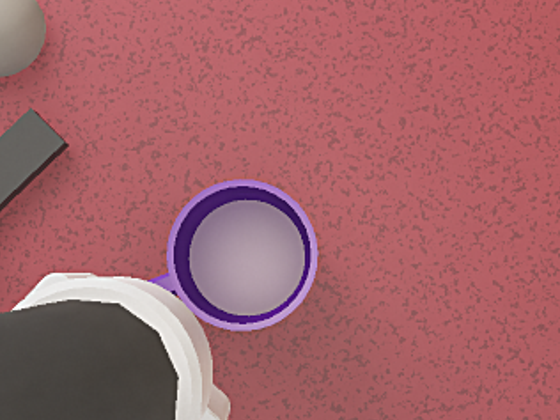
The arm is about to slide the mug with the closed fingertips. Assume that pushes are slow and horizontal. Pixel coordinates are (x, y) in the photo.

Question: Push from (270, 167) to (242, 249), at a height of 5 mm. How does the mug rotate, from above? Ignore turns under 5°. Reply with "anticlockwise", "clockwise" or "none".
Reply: none
